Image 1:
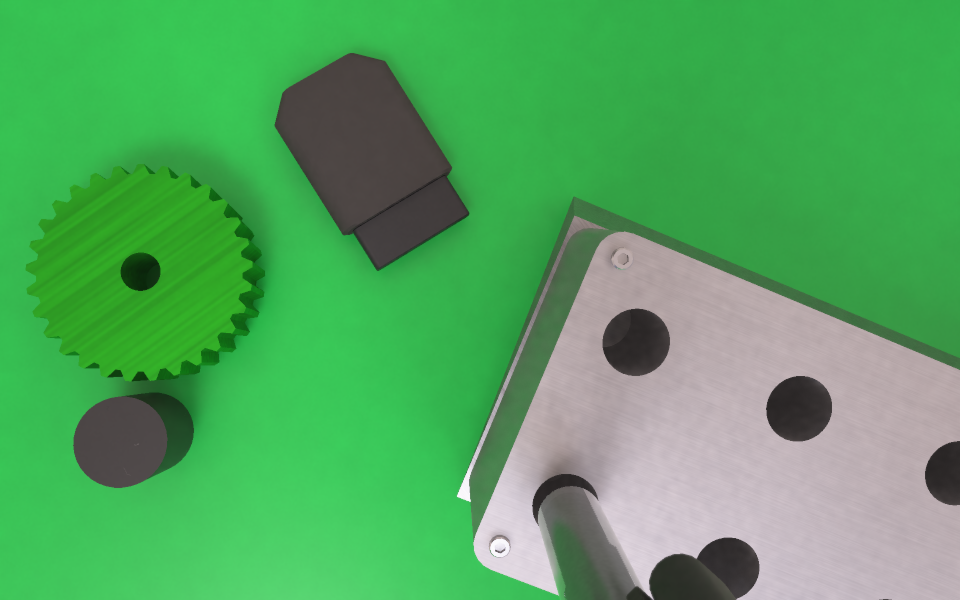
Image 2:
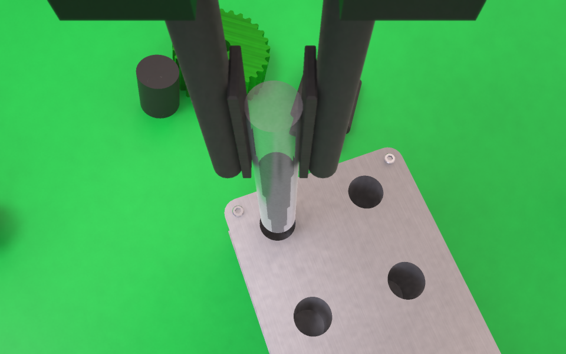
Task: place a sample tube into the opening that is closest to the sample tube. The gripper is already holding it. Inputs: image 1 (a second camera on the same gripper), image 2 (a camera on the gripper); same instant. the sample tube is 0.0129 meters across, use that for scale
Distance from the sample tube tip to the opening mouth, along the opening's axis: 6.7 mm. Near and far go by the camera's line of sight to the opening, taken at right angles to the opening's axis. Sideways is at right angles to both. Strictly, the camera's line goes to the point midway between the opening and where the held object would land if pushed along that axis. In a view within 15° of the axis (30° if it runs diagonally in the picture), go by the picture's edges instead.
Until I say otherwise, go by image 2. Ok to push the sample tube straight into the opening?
Yes. It's lined up and straight, so guide it straight in.
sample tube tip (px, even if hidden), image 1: (569, 515)
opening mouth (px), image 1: (565, 506)
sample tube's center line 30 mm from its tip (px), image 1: (596, 582)
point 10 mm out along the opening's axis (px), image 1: (572, 524)
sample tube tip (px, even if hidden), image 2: (278, 216)
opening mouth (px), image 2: (277, 223)
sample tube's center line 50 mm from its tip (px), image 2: (275, 163)
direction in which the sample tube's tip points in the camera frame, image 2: [0.00, 0.37, 0.93]
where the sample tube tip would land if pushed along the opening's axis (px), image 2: (278, 222)
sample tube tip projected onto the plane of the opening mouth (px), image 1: (564, 504)
